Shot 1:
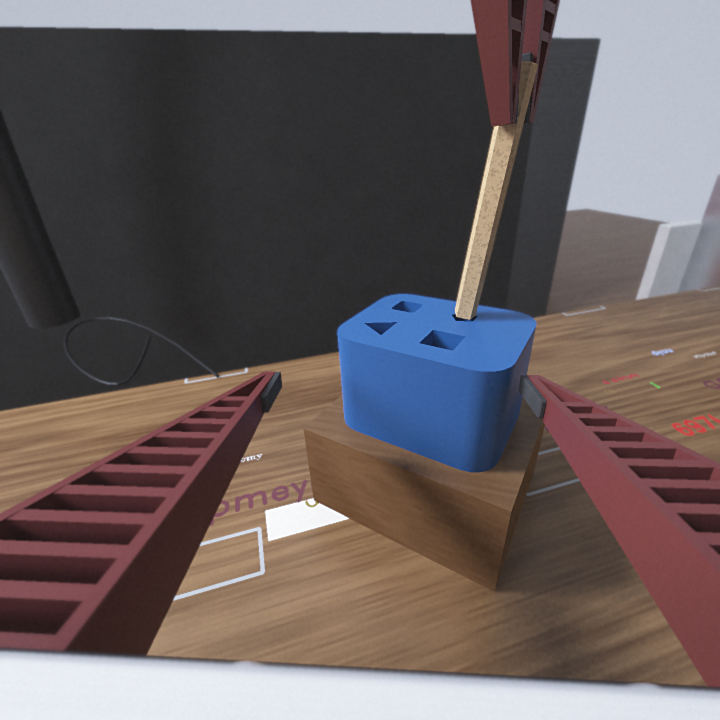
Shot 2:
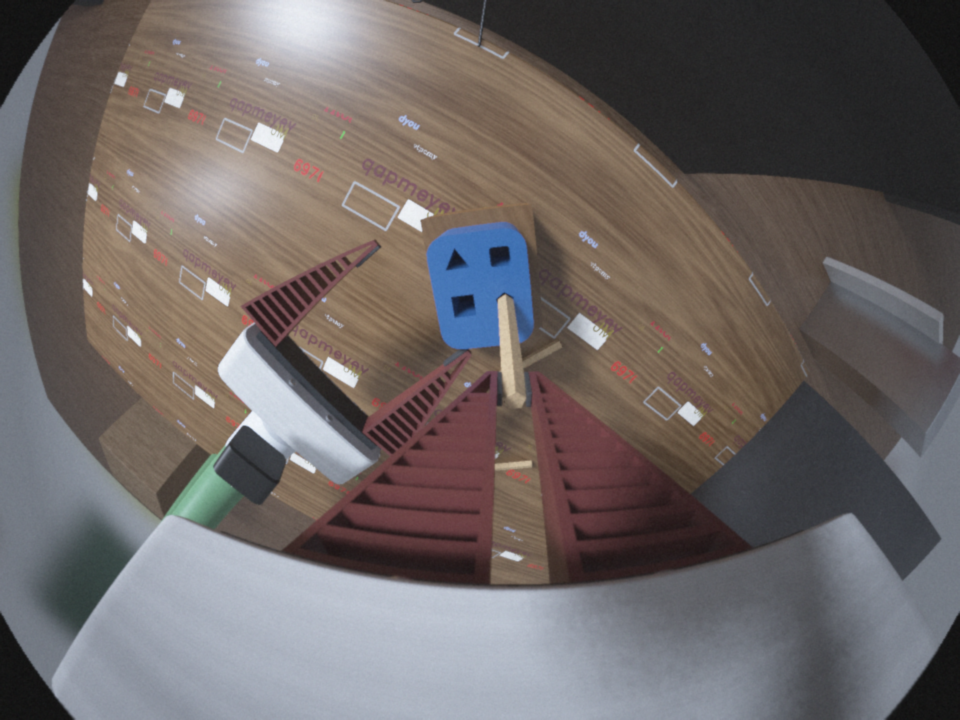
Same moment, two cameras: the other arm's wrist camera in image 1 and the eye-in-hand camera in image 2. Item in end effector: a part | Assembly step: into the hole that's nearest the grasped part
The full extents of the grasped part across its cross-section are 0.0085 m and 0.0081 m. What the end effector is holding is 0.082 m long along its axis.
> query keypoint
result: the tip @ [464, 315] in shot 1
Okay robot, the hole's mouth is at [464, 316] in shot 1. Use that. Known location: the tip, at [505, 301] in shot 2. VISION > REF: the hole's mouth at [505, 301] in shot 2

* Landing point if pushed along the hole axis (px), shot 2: [505, 301]
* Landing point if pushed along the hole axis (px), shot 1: [464, 316]
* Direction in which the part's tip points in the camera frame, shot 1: [-0.06, 0.84, 0.54]
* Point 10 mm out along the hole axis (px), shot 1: [466, 293]
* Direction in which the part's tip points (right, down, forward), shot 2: [0.02, -0.57, 0.82]
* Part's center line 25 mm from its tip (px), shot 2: [507, 323]
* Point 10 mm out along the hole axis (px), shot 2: [505, 307]
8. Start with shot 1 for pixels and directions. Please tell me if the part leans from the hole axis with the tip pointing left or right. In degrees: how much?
7° left
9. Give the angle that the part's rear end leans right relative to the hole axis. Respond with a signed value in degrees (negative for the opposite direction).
7
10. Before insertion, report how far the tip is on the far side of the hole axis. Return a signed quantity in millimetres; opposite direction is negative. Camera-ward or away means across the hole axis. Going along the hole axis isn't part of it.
0
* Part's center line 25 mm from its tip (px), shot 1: [478, 254]
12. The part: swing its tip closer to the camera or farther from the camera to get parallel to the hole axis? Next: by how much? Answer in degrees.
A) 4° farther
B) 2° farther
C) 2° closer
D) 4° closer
C
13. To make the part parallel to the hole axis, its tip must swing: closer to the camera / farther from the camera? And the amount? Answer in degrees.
2° closer
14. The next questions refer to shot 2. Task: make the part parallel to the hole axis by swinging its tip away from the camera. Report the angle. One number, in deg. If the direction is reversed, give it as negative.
7
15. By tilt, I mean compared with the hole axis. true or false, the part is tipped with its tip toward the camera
true
